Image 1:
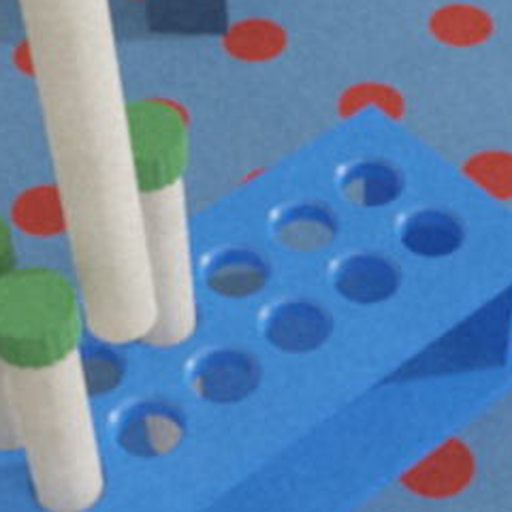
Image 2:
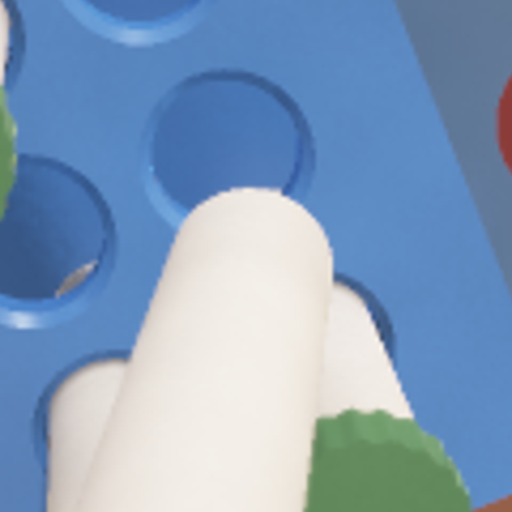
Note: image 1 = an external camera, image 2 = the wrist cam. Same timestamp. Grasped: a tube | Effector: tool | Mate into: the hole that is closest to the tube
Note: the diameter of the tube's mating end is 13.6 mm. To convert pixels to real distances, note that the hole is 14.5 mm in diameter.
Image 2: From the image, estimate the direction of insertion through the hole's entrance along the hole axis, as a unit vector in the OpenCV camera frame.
[-0.15, -0.38, 0.91]

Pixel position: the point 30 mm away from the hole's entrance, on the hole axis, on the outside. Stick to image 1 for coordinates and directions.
(135, 338)

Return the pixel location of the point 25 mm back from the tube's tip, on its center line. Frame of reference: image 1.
(104, 223)

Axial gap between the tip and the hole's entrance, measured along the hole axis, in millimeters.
36.8 mm

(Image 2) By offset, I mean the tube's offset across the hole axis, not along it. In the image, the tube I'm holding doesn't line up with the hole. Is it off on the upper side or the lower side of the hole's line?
lower

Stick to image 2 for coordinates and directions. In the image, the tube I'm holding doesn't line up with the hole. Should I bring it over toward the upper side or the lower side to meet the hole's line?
upper

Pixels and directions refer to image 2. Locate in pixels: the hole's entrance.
(227, 158)

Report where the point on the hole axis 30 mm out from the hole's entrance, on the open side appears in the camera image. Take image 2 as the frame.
(246, 225)

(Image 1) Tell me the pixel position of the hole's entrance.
(147, 425)

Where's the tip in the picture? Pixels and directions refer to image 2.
(252, 266)

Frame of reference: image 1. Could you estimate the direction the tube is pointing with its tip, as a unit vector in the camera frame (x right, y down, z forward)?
[0.06, 0.71, 0.71]

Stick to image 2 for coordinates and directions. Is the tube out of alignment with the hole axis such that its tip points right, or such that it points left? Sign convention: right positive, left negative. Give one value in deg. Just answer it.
7

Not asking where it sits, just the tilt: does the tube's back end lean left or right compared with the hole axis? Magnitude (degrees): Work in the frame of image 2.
Left, 7°

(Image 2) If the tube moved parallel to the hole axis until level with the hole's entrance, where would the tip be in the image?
(227, 179)

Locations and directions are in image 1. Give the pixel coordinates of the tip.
(122, 319)

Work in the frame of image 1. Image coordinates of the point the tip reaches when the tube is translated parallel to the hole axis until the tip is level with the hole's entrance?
(138, 428)
